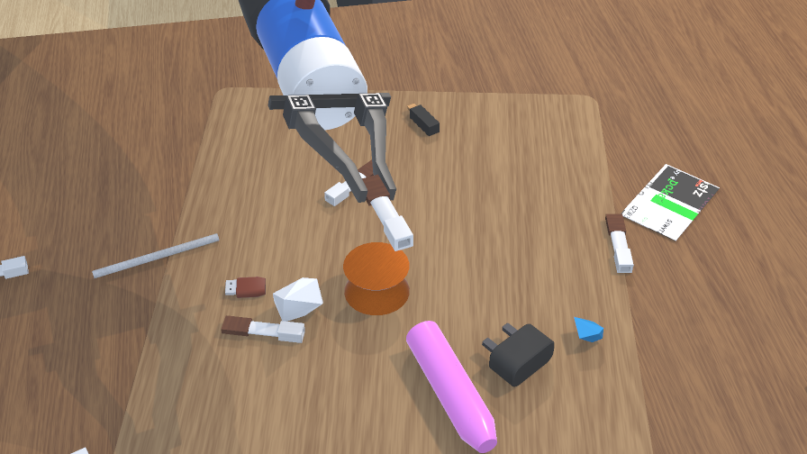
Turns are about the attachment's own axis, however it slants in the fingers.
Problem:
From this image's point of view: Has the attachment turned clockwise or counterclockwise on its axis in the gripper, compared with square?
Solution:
Counterclockwise

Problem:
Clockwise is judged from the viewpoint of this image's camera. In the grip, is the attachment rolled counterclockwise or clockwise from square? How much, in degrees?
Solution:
13 degrees counterclockwise
